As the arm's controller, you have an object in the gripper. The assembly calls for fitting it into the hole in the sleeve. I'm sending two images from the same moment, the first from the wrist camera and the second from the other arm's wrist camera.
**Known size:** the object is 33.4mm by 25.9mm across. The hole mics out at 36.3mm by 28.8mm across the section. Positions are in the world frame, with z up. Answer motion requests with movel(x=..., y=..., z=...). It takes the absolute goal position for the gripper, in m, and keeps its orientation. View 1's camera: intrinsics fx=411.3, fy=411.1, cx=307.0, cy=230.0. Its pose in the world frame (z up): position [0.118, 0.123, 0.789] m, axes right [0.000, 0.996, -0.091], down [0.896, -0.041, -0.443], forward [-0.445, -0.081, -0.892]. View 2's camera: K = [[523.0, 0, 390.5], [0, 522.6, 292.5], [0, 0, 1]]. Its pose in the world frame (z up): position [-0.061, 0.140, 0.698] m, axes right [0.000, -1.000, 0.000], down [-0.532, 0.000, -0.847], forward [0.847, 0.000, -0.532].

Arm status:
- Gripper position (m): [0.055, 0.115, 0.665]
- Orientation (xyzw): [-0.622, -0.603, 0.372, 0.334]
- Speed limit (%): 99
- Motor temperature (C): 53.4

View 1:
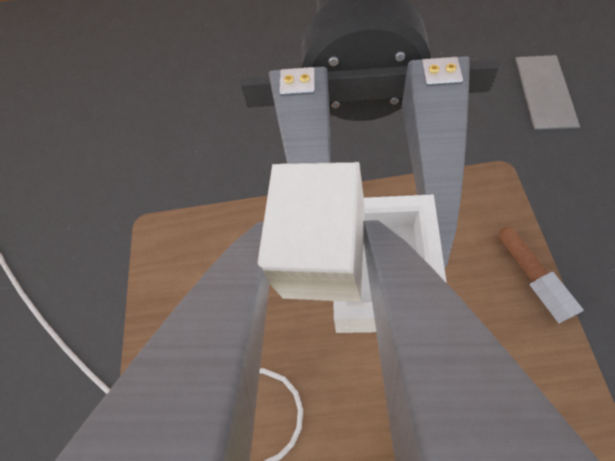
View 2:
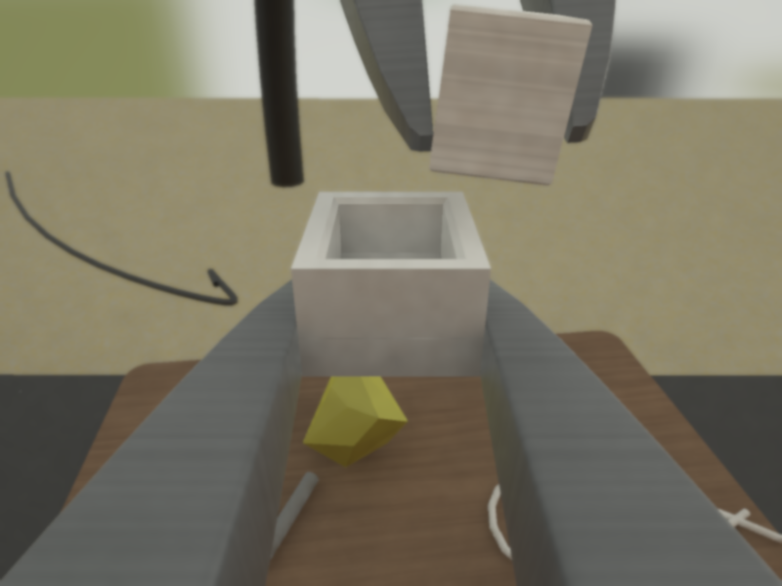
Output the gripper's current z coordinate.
0.665 m
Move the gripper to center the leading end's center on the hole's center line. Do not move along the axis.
movel(x=0.050, y=0.137, z=0.665)
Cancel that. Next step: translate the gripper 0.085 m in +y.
movel(x=0.055, y=0.200, z=0.665)
